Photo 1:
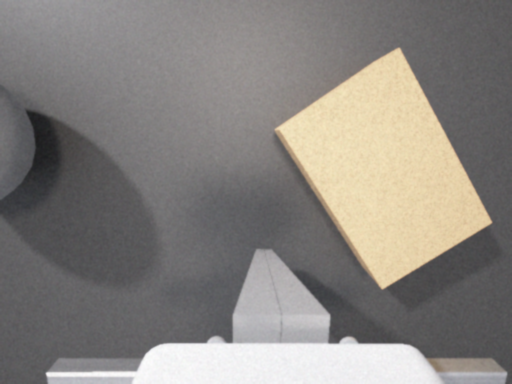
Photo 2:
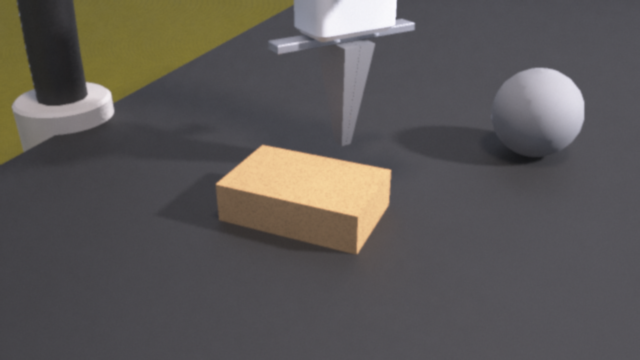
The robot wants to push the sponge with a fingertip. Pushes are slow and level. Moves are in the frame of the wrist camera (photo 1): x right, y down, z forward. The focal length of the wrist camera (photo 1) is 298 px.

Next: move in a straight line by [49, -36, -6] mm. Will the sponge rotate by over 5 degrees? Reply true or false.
false

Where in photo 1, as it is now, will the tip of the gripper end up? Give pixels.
[353, 193]

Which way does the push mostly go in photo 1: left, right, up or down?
right

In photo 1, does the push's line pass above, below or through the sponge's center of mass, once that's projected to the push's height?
Through it
